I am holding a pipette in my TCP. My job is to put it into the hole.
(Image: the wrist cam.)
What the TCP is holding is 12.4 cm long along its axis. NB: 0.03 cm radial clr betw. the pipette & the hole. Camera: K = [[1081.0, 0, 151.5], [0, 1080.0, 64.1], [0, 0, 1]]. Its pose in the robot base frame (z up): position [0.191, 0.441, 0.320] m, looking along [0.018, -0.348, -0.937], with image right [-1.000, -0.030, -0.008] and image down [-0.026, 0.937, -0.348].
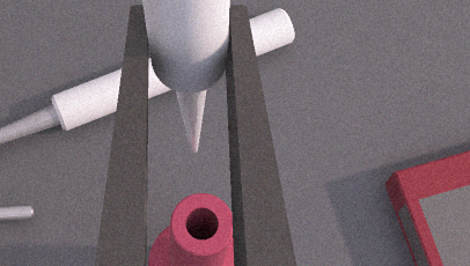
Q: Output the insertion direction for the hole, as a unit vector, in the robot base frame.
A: [0.00, 0.00, -1.00]
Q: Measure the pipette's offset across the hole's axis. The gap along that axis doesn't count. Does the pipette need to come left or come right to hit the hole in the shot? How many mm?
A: Right, 2.5 mm
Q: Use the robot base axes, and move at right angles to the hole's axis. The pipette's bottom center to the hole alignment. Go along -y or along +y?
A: +y
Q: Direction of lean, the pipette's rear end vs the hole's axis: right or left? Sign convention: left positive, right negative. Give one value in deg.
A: +3
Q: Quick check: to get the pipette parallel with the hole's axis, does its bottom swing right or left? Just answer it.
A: left
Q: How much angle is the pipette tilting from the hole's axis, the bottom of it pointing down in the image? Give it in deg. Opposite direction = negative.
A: +1
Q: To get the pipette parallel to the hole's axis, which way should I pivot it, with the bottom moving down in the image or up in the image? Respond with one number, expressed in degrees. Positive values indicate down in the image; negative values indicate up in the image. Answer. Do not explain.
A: -1
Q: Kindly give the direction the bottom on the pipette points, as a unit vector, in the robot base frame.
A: [-0.05, 0.02, -1.00]
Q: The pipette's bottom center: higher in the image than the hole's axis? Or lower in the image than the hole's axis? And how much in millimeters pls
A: higher, 7.8 mm
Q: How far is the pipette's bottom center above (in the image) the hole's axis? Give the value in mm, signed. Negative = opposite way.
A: +7.8
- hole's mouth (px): [202, 223]
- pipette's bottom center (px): [194, 149]
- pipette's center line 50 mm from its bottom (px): [188, 50]
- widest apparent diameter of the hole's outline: 33 px
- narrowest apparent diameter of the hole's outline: 32 px
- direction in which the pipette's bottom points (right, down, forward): [0.05, 0.37, 0.93]
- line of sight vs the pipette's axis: 17°
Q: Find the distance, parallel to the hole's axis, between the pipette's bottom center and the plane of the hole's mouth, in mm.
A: Unclear when looking along the axis: roughly 22 to 46 mm. A look from the side would help.
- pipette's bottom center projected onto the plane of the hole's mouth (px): [190, 188]
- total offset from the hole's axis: 8.2 mm
